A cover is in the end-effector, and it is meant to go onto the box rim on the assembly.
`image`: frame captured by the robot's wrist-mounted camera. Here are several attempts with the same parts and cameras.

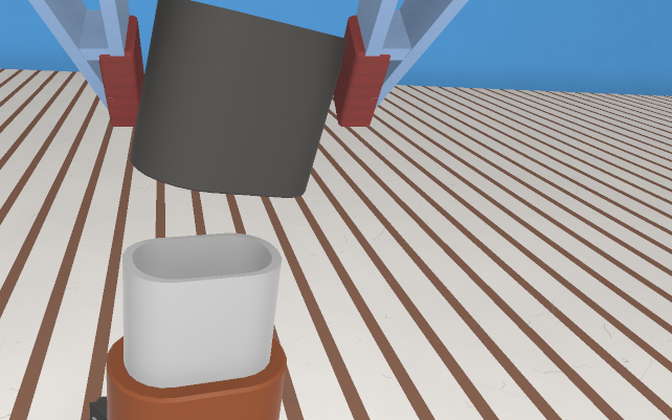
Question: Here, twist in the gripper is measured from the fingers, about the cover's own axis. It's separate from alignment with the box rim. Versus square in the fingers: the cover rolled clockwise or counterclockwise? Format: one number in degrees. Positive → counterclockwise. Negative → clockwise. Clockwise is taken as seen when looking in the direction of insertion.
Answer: 27

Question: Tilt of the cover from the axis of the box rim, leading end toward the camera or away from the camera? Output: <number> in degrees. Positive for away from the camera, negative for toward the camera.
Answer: -5
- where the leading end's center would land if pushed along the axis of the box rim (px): (215, 244)

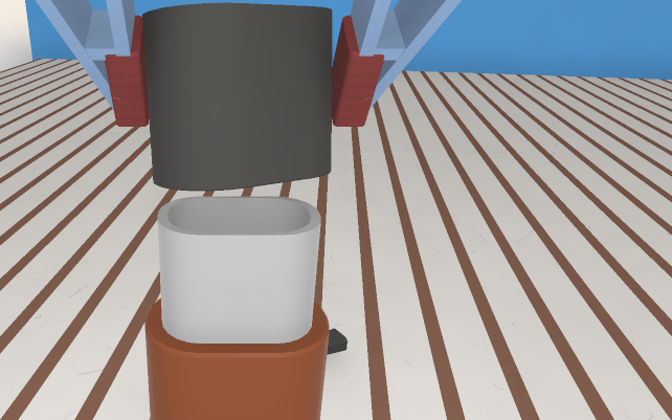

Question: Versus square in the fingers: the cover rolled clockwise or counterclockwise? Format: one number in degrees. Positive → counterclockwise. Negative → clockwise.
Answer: 31

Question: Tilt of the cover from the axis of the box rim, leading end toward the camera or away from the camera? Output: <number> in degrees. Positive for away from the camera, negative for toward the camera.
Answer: -11
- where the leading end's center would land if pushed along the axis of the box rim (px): (243, 209)

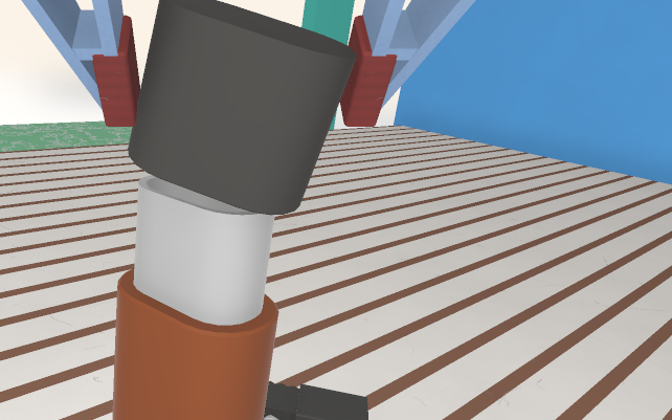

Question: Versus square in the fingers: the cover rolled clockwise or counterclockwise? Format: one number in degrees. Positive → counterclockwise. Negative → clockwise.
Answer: -16

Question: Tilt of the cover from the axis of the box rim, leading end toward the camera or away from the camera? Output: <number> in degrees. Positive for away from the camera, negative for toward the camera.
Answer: 9
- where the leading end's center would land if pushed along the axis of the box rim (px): (212, 200)

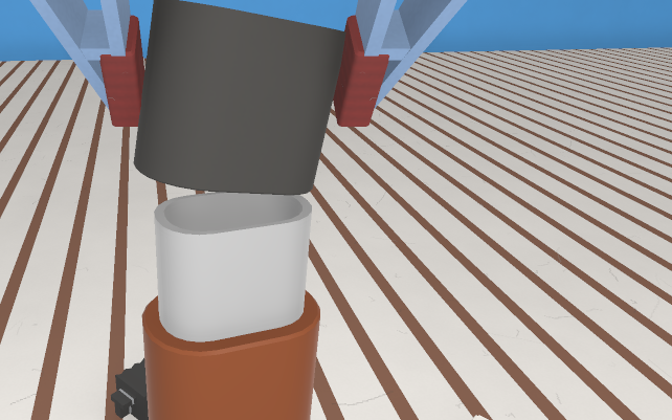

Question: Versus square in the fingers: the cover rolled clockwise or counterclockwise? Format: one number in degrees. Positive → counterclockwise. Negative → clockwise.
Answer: 23

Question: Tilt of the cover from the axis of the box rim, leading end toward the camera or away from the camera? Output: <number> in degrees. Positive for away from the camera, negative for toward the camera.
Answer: -8
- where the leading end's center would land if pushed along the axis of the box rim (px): (224, 206)

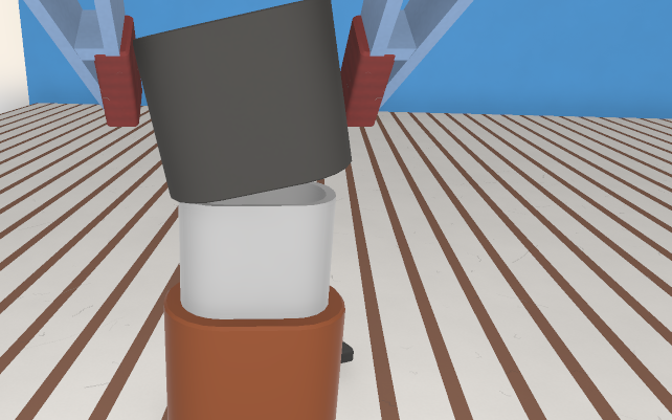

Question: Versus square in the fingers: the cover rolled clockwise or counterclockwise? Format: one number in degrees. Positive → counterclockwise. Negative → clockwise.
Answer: 0

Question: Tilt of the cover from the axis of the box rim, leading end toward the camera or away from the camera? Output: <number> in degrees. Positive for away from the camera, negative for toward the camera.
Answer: 1
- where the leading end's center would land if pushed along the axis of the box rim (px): (258, 194)

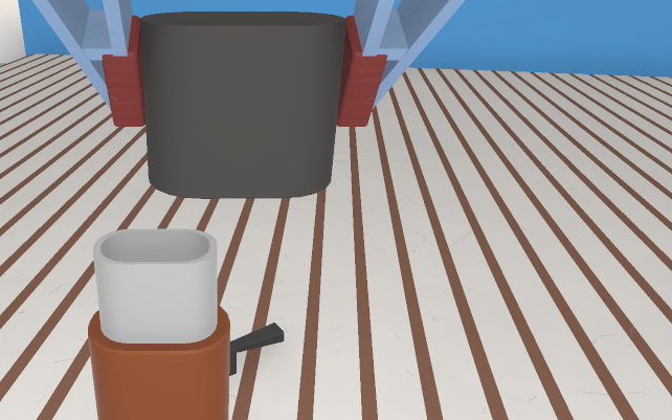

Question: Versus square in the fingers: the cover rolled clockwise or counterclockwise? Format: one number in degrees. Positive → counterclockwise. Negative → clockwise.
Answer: 1

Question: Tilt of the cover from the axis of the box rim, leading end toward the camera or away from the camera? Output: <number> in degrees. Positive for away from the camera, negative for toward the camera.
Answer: -1
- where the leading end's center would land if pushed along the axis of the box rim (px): (236, 294)

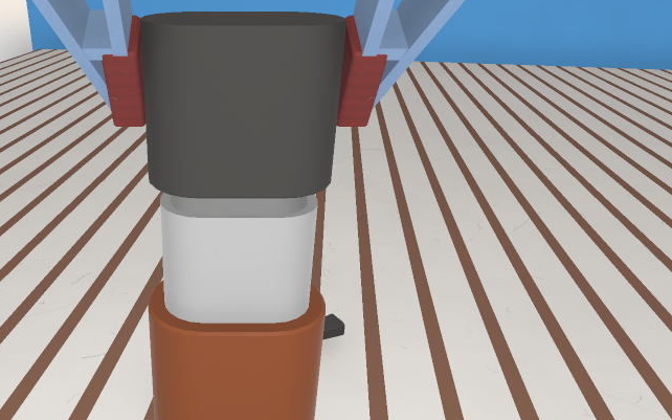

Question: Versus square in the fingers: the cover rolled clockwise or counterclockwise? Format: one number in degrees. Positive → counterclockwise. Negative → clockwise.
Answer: 0

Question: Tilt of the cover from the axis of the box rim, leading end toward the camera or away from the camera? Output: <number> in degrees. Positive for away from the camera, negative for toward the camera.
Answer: 0
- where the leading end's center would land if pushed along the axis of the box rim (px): (238, 198)

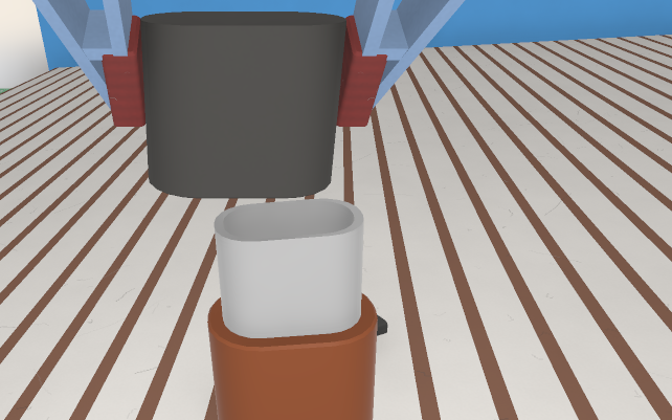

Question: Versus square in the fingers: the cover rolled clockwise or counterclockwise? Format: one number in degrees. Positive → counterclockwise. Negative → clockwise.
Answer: 0
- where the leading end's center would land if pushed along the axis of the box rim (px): (242, 231)
